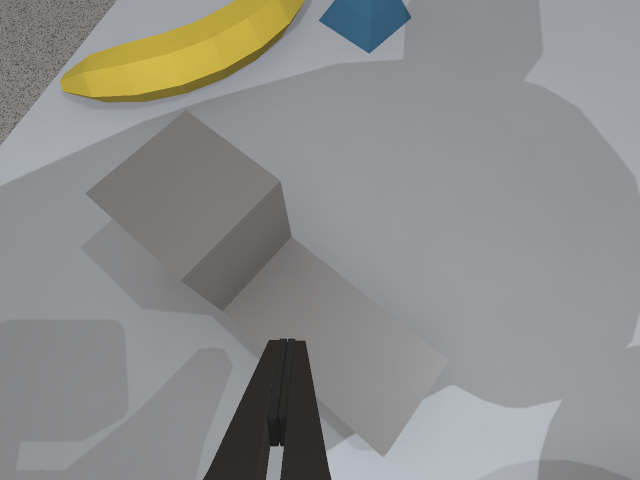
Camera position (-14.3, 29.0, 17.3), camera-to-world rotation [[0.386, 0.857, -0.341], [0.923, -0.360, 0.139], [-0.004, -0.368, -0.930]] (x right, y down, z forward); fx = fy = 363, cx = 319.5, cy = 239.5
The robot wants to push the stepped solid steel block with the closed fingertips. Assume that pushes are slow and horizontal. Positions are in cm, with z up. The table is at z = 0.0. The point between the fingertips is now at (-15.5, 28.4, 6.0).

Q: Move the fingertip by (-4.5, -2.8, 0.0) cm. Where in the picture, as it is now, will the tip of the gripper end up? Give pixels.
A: (160, 253)

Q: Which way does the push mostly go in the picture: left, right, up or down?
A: left

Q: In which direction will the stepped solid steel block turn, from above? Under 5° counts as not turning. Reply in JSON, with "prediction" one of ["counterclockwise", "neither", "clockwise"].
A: {"prediction": "clockwise"}

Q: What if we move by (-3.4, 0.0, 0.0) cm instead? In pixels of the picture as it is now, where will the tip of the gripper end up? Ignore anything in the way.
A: (251, 252)

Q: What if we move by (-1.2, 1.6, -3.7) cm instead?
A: (322, 314)

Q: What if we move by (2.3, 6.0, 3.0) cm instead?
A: (563, 331)
